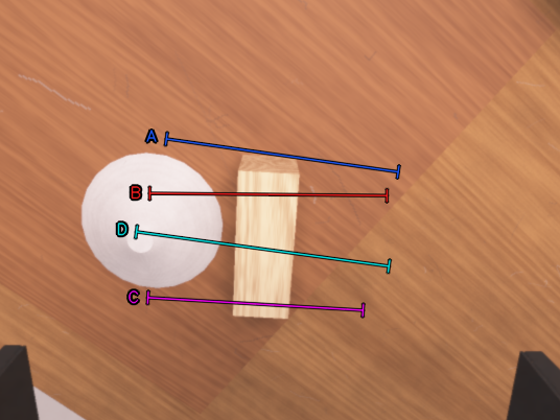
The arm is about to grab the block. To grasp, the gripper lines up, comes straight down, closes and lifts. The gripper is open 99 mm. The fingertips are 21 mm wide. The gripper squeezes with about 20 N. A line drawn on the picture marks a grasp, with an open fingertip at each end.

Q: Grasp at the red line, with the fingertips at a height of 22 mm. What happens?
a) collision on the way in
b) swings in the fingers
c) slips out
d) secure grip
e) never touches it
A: d
